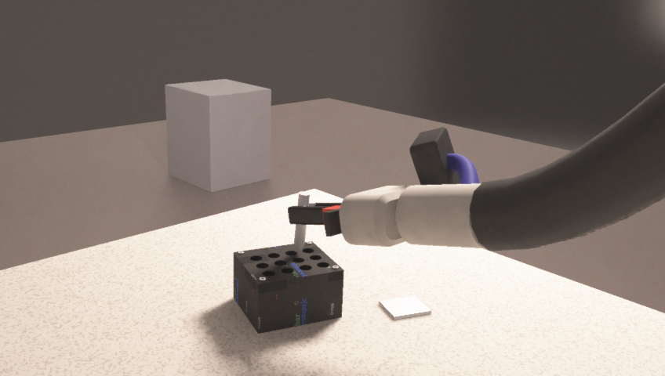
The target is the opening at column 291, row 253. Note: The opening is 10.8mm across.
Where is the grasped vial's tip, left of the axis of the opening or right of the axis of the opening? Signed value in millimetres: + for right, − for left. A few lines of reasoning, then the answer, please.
Leading end at [298, 252], opening at [291, 253]
Gap along the axis ≈ 2.0 mm
Pushed straight in, it lands at [298, 254]
Its miss has a component of 7.3 px right
Scale that way ≈ 1.11 px/mm
Offset = 7.3 / 1.11 = 6.6 mm
Answer: 6.6
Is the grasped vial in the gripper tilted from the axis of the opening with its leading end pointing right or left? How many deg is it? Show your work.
Leading end at [298, 252]
50 mm back along its center line: [303, 200]
If it were straight, that would be at [299, 199]
The difference has a component of 4.0 px right
At about 1.14 px/mm, that's 4.0 / 1.14 = 3.5 mm
Its back end leans asin(3.5 / 50) = 4° that way, so its leading end points left
Answer: 4 deg left
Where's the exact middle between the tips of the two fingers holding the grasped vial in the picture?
[298, 213]
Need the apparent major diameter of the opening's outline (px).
12
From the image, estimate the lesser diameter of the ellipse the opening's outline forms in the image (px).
5
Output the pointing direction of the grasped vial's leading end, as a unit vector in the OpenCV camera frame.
[-0.11, 0.94, 0.31]
